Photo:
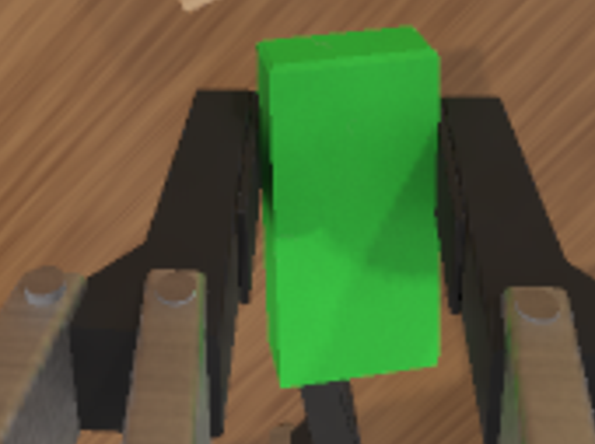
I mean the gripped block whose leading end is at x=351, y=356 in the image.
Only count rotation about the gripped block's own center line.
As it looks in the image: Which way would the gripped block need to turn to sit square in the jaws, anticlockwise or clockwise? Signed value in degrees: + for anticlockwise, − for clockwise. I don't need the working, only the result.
-14
